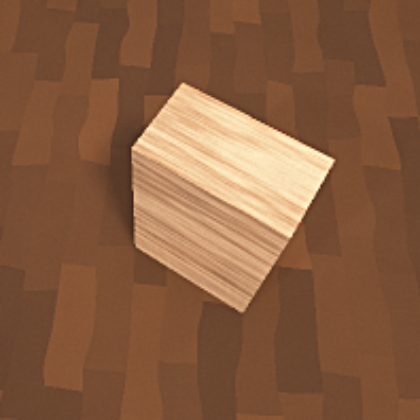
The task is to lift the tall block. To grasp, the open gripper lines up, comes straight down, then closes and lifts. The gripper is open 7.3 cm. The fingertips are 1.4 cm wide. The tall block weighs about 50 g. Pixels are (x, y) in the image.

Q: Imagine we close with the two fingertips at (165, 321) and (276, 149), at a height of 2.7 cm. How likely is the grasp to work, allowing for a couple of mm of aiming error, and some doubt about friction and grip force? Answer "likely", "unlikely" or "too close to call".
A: likely
